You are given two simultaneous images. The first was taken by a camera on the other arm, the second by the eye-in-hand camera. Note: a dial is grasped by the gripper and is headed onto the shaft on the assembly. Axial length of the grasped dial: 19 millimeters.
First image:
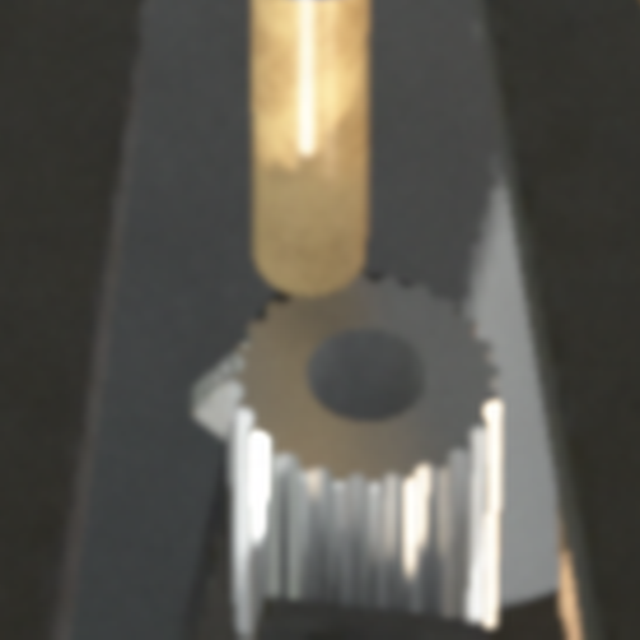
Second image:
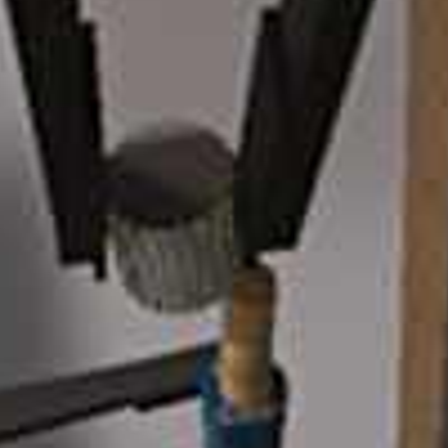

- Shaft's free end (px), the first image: (309, 249)
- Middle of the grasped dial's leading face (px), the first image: (366, 374)
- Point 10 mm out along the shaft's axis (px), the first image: (309, 353)
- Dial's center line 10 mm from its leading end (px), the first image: (365, 491)
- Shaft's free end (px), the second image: (250, 283)
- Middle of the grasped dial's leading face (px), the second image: (182, 263)
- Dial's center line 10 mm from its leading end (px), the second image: (174, 219)
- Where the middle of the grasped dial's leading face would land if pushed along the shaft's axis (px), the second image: (182, 268)
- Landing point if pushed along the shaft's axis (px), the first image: (366, 359)

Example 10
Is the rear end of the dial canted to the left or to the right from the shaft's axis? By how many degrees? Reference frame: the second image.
5.2 deg left

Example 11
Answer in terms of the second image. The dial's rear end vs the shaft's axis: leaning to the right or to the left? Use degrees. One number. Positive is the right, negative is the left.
-5.2

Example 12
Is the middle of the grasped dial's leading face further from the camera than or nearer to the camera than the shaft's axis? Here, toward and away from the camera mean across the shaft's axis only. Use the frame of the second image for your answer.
Further

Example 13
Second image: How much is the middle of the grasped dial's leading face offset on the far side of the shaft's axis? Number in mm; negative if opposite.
+2.9
